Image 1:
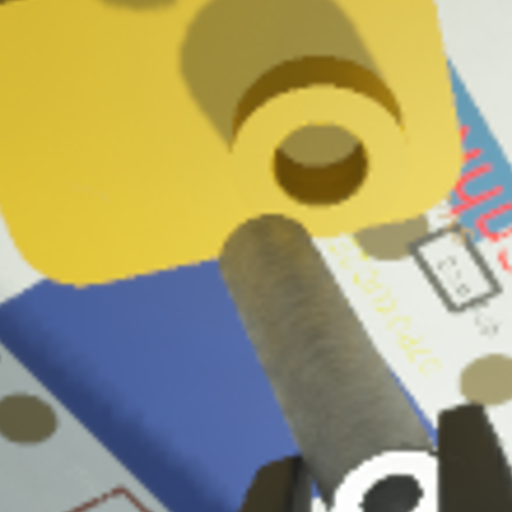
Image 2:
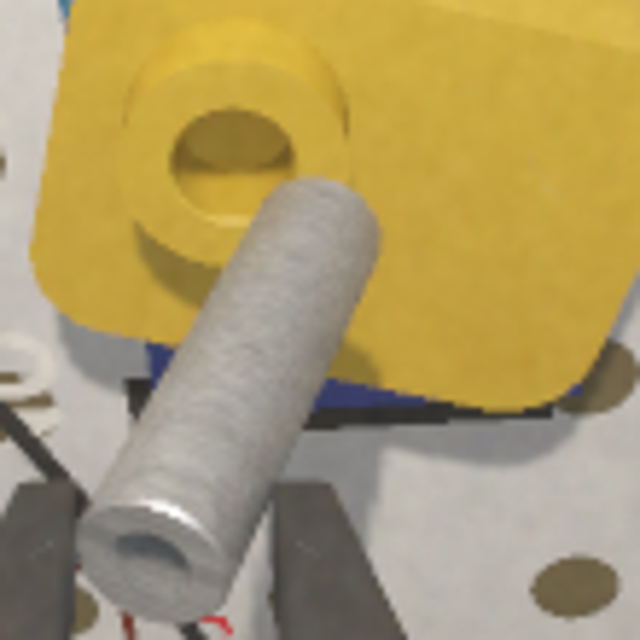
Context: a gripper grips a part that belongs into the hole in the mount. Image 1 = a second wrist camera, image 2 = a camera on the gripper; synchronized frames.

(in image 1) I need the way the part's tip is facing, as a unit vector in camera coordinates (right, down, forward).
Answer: [-0.31, -0.61, 0.73]

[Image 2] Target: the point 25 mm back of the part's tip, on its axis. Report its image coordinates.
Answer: (256, 356)

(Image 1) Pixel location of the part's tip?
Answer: (266, 257)

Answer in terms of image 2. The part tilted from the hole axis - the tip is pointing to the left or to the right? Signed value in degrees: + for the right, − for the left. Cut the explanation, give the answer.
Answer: 15

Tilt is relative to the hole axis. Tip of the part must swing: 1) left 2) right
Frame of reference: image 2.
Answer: 1

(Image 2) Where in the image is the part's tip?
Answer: (317, 235)

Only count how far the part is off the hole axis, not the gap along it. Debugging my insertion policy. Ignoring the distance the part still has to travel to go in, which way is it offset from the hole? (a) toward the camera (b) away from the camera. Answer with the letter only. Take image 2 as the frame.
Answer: a

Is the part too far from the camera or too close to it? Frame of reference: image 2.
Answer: Too close to the camera, by 1 mm.

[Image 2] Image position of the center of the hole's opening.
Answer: (233, 168)

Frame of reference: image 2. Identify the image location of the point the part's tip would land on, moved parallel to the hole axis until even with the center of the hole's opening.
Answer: (316, 158)

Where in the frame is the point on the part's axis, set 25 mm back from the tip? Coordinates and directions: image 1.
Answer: (311, 343)

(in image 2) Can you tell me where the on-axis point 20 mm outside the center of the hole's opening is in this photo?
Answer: (227, 257)

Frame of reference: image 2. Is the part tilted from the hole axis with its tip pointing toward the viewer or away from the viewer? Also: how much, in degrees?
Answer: 1° away

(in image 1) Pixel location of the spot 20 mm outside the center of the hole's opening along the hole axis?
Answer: (324, 234)

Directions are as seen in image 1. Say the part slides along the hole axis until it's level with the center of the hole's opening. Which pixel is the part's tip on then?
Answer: (266, 196)

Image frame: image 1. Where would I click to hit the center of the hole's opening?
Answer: (319, 165)

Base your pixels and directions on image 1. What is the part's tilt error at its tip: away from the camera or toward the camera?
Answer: The tip is off by 5° away from the camera.

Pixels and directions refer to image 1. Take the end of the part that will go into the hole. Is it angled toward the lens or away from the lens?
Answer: Away from the lens

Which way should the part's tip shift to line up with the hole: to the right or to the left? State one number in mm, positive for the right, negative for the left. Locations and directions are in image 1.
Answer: 9

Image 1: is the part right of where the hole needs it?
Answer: no
